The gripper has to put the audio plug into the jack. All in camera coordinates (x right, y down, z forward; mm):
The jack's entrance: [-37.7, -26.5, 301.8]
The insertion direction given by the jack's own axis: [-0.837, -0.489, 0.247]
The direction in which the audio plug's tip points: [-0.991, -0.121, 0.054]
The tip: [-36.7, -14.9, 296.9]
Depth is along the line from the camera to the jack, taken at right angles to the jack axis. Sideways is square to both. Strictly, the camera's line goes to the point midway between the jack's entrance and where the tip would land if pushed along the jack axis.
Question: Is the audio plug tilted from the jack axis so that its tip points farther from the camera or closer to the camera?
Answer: Closer

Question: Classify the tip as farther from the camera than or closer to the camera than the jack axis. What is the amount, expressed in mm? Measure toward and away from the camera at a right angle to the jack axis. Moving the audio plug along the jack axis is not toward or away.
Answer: 3 mm closer

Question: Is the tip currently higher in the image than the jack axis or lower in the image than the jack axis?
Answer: Lower

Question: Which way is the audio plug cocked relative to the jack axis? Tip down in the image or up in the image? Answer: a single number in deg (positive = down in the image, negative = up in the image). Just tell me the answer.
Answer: 23
